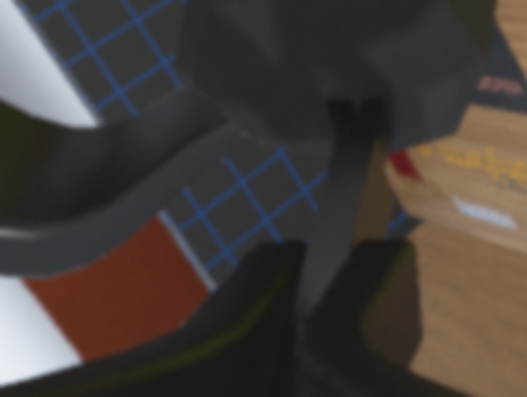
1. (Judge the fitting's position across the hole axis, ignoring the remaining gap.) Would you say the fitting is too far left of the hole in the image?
No
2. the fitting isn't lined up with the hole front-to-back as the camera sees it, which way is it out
forward, toward the camera
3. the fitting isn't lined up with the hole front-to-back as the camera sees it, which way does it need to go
back, away from the camera
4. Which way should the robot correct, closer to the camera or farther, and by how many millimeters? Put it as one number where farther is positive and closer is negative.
+2 mm
